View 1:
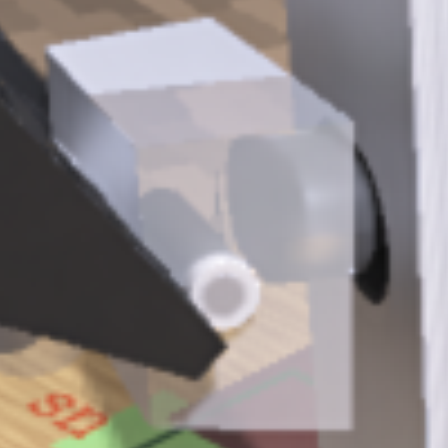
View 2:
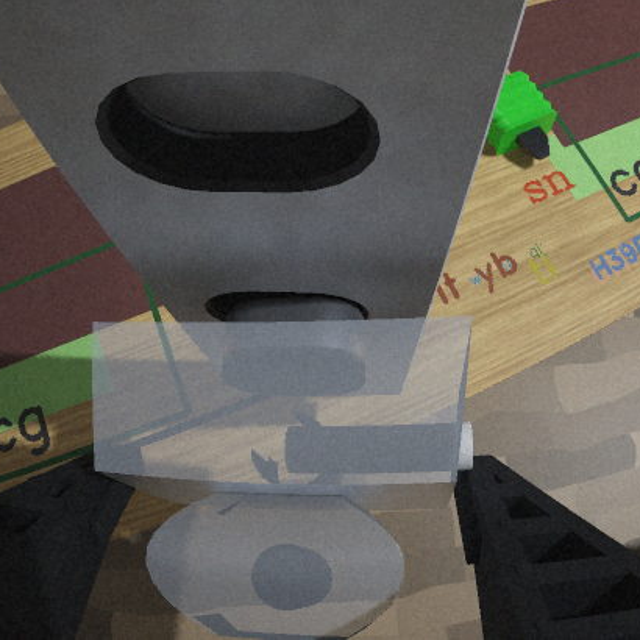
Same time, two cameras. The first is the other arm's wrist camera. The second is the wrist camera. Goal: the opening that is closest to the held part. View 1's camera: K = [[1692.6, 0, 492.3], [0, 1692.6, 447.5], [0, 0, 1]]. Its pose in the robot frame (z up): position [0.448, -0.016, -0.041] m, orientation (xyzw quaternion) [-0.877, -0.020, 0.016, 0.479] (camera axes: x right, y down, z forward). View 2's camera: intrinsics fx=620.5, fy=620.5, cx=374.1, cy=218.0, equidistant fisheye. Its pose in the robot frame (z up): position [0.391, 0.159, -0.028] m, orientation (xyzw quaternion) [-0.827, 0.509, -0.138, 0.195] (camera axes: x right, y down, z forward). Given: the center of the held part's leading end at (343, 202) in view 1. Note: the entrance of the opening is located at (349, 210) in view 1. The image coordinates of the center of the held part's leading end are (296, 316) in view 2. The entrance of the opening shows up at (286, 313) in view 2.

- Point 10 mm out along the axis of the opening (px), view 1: (276, 224)
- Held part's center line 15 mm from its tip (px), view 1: (230, 212)
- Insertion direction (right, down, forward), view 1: [0.92, -0.22, 0.33]
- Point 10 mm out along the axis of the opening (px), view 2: (283, 366)
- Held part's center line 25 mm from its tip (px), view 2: (289, 455)
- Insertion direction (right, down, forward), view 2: [0.00, -0.89, 0.46]
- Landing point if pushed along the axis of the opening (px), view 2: (296, 309)
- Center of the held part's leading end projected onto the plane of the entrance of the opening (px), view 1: (354, 200)

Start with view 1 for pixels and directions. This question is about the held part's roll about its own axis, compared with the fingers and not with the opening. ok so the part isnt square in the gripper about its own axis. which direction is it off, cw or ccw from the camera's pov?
ccw

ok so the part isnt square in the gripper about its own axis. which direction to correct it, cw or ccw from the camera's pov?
cw

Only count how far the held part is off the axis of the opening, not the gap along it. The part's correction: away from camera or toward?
Away from the camera.

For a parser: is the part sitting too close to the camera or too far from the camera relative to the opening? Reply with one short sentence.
It is too close to the camera.

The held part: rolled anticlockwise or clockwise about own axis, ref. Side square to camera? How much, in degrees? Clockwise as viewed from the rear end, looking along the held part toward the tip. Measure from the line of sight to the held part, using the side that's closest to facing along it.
Clockwise, 18.0°

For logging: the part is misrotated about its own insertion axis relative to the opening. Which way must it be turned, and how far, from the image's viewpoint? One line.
clockwise 5.8 degrees

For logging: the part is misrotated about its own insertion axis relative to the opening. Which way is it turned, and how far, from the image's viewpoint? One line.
counterclockwise 5.8 degrees

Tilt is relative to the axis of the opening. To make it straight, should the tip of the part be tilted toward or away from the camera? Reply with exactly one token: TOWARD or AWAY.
TOWARD

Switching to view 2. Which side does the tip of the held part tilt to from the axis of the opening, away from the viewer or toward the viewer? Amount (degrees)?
Away, 5.6°

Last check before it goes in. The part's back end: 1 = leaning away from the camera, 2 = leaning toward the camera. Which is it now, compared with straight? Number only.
2
